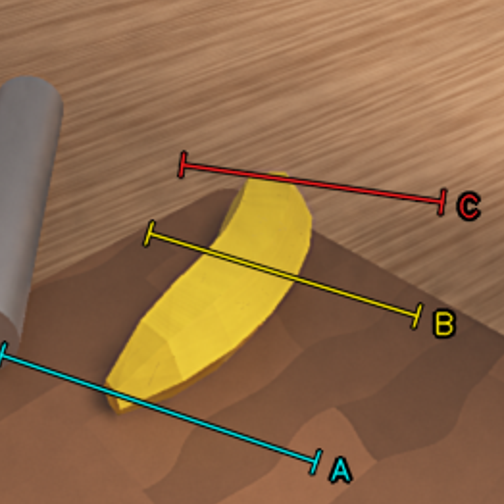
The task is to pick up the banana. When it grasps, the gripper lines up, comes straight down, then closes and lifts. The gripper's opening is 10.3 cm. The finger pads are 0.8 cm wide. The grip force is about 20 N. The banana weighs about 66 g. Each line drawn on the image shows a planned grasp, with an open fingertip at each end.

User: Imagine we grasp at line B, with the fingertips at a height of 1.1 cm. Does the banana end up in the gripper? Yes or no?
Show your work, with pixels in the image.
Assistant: Open fingertips: (149, 233) and (417, 316)
Way in: clear.
The fingers overlap it by 1.7 cm from their tips.
Width at the pads: 3.3 cm
Once gripped, the pads press on it about 5° from head-on.
Weight: about 66 g
Center of mass: (237, 269), 0.7 cm horizontally from the middle of where it's gripped
The pads can hold that.
Answer: Yes
